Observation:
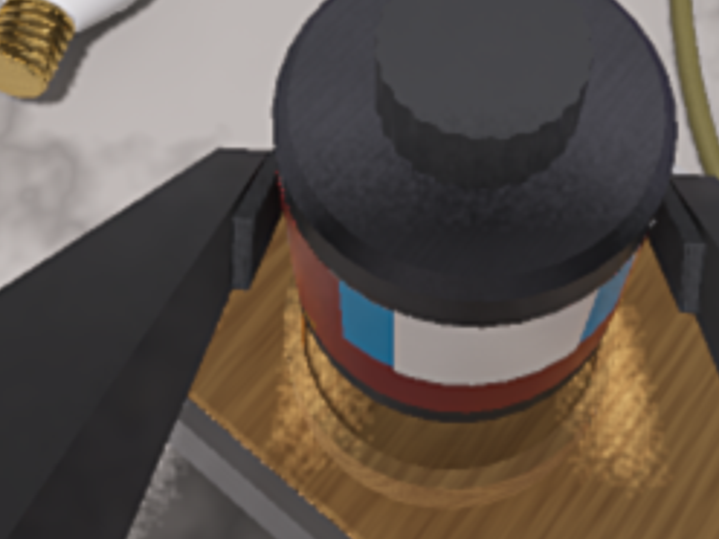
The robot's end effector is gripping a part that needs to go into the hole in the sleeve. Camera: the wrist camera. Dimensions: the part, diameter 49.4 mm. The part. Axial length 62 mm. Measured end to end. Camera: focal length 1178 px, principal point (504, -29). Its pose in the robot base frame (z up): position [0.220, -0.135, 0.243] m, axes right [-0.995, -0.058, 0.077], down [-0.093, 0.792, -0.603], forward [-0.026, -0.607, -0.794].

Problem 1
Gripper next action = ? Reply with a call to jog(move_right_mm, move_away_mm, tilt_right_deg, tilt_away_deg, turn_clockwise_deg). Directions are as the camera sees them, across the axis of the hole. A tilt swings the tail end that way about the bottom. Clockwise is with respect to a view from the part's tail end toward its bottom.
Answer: jog(0.0, 0.1, 0, 0, 0)
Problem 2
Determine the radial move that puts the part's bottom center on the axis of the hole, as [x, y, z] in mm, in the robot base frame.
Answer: [0.0, -0.1, 0.0]
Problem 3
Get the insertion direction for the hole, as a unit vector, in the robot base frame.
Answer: [0.00, 0.00, -1.00]
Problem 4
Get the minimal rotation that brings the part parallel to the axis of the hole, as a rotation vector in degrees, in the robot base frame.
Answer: [0, 0, 0]
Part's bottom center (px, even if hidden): (458, 262)
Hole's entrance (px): (453, 312)
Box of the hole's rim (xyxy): [301, 176, 601, 469]
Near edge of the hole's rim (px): (435, 468)
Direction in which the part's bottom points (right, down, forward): [-0.08, 0.60, 0.80]
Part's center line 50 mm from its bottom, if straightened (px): (477, 93)
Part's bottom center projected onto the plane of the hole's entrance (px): (452, 312)
